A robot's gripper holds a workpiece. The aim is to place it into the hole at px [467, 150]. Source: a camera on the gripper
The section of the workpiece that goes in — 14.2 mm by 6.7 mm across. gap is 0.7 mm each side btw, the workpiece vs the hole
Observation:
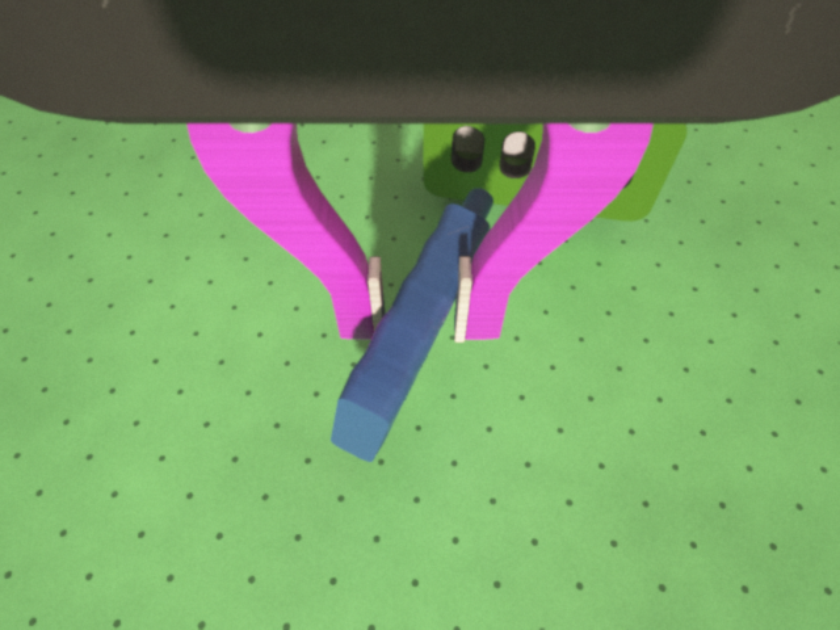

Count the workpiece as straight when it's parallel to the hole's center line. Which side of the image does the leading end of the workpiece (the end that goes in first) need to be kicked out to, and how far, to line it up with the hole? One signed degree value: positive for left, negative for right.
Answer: 14°
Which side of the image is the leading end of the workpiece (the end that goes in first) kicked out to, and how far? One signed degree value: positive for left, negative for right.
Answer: -14°
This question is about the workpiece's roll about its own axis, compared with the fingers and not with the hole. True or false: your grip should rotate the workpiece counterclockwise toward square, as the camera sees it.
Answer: True
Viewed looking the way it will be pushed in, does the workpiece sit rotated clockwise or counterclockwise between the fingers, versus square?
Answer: clockwise
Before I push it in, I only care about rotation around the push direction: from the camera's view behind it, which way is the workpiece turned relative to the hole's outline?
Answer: Clockwise
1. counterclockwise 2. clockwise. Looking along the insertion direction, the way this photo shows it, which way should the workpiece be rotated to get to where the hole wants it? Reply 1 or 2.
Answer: 1
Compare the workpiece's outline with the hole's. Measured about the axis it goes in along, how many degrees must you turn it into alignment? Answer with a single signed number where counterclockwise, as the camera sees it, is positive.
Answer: +12 degrees
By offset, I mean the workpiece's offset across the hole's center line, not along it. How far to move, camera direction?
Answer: 6 mm away from the camera.
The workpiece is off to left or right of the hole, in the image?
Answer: Right
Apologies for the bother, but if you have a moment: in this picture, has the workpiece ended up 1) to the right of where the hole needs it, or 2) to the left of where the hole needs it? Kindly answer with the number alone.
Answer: 1
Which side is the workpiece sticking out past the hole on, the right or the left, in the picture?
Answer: right
